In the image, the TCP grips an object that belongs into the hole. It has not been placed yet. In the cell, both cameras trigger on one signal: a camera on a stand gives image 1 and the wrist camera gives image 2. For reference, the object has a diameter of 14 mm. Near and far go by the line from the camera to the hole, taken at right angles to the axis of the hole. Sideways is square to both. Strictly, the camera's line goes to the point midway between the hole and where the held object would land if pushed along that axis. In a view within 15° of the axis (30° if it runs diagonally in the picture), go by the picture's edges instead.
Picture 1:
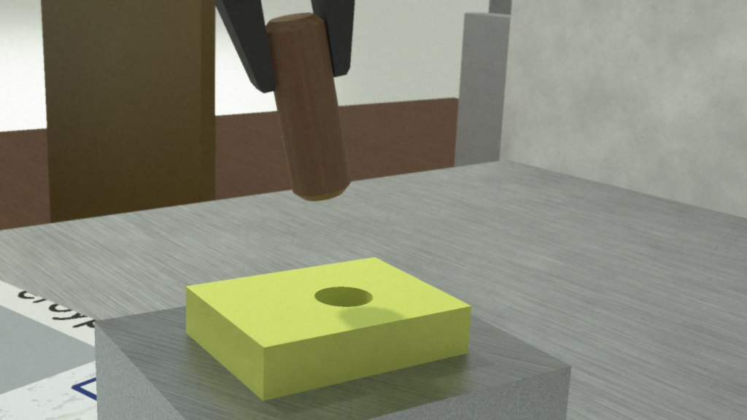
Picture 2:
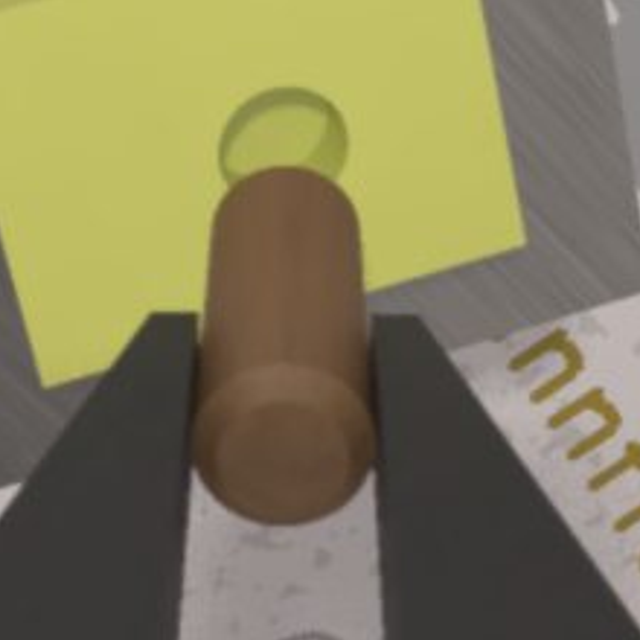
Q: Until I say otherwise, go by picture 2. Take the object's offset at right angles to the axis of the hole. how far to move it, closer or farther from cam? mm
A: farther, 4.6 mm

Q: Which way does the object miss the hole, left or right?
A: left

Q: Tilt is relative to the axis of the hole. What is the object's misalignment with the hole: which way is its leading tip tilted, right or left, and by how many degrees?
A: Right, 11 degrees

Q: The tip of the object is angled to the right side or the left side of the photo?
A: It is angled to the right side.
